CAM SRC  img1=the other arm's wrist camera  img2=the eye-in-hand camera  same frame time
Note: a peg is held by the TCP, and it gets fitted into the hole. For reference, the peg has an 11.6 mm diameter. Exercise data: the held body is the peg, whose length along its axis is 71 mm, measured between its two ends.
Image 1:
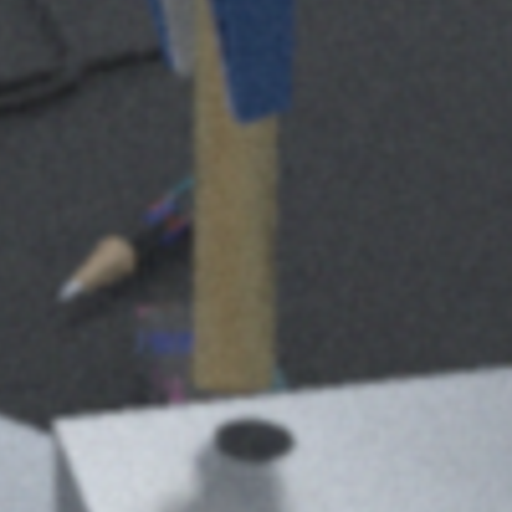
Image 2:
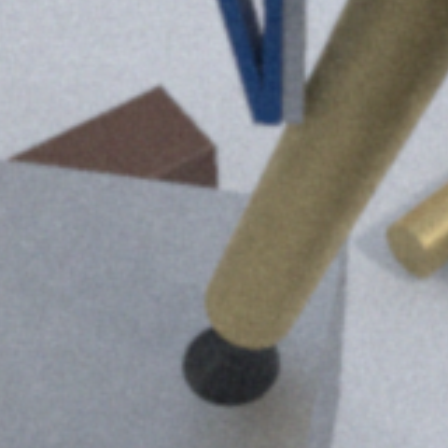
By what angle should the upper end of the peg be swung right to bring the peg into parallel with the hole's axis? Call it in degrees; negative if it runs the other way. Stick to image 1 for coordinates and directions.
3

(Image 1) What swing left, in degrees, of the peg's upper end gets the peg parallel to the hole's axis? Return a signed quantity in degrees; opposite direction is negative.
-3

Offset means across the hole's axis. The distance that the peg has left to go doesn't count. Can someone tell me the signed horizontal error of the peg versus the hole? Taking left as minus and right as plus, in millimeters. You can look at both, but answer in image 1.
-3.5 mm

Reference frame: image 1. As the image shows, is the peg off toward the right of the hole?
No

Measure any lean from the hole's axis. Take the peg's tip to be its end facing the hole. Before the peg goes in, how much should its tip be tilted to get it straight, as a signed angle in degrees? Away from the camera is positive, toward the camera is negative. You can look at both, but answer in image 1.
+17°

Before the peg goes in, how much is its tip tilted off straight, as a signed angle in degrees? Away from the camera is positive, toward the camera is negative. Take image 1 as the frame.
-17°

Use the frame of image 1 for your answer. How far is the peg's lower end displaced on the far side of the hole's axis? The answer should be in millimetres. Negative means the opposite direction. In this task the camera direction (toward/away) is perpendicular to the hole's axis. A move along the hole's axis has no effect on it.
0.9

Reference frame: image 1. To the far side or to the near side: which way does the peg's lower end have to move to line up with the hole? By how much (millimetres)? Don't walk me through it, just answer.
0.9 mm to the near side

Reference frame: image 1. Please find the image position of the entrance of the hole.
[253, 439]

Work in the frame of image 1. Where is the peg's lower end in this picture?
[233, 382]

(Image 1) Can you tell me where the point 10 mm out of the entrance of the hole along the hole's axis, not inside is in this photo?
[257, 381]

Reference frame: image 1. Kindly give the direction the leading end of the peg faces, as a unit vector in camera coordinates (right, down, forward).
[0.00, 0.98, 0.19]

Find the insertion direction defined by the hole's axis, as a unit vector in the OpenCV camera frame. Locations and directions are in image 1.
[-0.03, 0.88, 0.47]

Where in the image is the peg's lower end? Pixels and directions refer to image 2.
[250, 305]

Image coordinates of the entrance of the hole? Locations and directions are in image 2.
[231, 363]

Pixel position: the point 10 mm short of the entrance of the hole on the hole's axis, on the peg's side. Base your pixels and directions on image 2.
[229, 318]

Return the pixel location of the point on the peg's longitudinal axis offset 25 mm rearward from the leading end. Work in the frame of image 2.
[309, 196]

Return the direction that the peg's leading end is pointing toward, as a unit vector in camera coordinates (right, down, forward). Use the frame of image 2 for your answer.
[-0.31, 0.60, 0.74]

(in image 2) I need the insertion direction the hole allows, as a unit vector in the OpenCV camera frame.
[-0.03, 0.70, 0.71]

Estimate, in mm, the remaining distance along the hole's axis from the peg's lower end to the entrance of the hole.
9.0 mm

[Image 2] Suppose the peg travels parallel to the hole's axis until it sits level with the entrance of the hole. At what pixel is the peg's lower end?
[251, 345]

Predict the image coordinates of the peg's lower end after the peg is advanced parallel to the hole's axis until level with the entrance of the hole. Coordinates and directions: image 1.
[230, 435]

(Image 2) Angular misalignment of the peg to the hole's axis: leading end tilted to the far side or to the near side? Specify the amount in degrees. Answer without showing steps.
7 degrees to the far side

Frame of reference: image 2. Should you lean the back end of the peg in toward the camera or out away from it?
away
